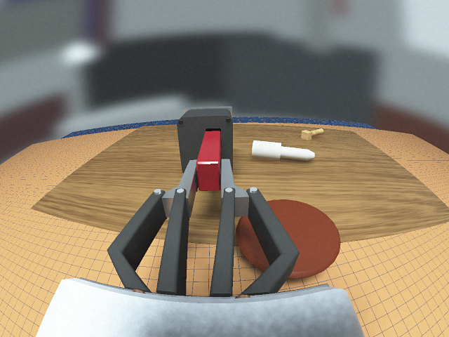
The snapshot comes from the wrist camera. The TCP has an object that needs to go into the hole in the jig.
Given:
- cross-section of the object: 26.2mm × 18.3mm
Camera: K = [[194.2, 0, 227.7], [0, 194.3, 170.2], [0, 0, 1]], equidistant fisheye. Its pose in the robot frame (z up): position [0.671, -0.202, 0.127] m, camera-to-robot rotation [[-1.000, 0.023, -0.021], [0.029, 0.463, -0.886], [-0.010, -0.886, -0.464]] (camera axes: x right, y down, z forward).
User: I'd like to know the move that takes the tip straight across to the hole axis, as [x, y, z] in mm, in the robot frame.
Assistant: [0.0, 0.0, 0.1]
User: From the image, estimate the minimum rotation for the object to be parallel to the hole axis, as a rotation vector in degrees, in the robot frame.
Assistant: [0, 0, 0]
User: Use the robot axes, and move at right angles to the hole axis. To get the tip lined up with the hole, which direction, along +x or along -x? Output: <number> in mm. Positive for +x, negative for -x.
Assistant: 0.0
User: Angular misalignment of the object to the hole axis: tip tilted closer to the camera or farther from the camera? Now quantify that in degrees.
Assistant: Farther, 0.1°
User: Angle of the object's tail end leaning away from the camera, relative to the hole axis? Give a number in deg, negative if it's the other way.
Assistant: -0.1
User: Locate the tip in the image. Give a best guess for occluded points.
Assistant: (213,141)
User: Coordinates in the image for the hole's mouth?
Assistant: (213,138)
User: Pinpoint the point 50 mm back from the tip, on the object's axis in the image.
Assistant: (211,158)
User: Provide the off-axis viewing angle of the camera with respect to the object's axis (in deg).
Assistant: 19.0°
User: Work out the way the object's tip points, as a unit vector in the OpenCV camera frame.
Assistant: [-0.03, -0.46, 0.89]
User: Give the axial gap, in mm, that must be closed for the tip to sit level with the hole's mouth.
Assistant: Can't tell exactly from this far: roughly 0 to 24 mm. A closer look would settle it.
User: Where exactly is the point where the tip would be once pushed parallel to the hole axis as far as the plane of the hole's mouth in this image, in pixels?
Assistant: (213,138)
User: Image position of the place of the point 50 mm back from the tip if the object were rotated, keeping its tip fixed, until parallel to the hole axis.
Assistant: (211,158)
